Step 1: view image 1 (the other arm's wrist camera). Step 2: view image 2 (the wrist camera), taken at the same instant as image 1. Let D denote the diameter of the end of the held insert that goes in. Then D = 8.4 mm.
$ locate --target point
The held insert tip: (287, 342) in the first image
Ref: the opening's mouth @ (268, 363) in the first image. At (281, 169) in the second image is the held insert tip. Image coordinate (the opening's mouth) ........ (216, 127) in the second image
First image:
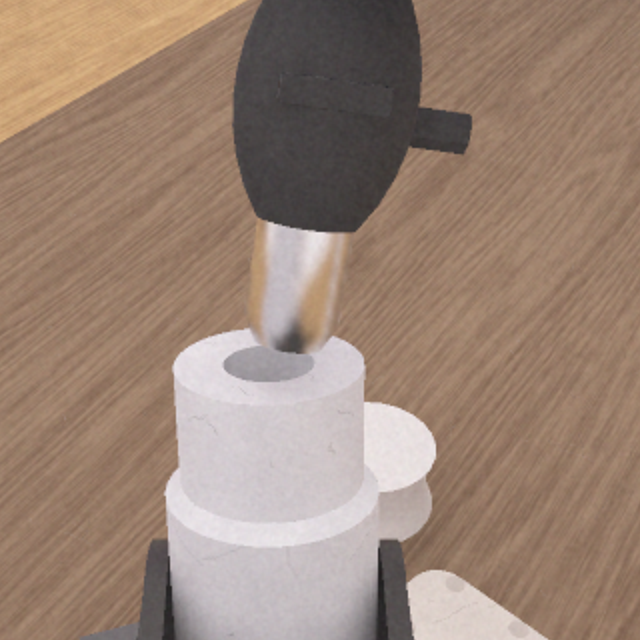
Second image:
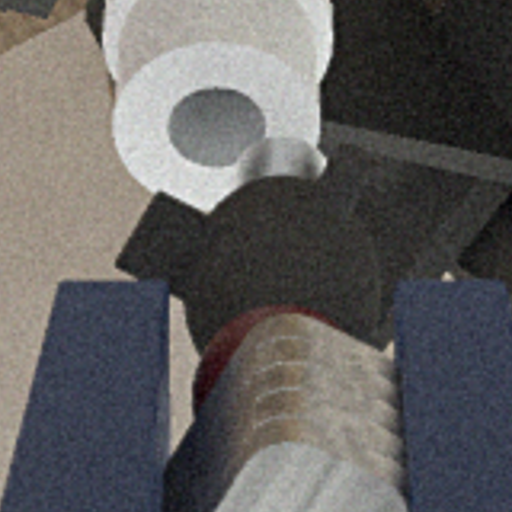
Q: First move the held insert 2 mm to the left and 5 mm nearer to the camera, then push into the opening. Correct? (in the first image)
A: Not yet. That move goes the wrong way. Swing the held insert's tail end 9.8° to the left and 7.0° nearer to the camera, pivoting on its leading end. Shift the held insert 2 mm to the left and 5 mm further from the camera. Then slide it straight in.
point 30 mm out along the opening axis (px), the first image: (260, 34)
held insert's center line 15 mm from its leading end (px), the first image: (314, 172)
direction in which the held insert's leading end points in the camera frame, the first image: [-0.14, 0.96, 0.25]
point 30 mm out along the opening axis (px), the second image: (214, 362)
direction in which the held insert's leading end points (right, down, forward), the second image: [0.00, -0.31, 0.95]
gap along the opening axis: 4 mm
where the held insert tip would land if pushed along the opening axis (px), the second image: (281, 139)
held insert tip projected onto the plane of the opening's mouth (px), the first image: (288, 387)
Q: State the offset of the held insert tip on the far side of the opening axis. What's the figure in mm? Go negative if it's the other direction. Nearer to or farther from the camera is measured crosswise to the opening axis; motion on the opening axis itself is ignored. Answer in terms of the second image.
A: 1
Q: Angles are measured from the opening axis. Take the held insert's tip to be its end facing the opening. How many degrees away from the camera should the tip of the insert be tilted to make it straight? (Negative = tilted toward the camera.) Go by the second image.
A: -12.0°
